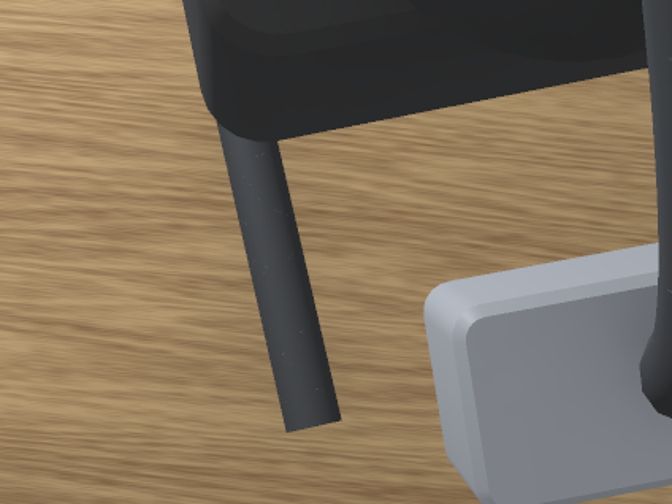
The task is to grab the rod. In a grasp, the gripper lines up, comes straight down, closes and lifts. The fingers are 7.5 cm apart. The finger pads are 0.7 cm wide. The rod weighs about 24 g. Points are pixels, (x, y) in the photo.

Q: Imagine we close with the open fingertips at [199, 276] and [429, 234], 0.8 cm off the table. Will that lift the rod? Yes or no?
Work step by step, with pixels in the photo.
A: Way in: clear.
The fingers overlap it by 1.0 cm from their tips.
Width at the pads: 1.7 cm
Once gripped, the pads press on it head-on.
Weight: about 24 g
Center of mass: [277, 263], 0.1 cm horizontally from the middle of where it's gripped
The pads can hold that.
Answer: Yes
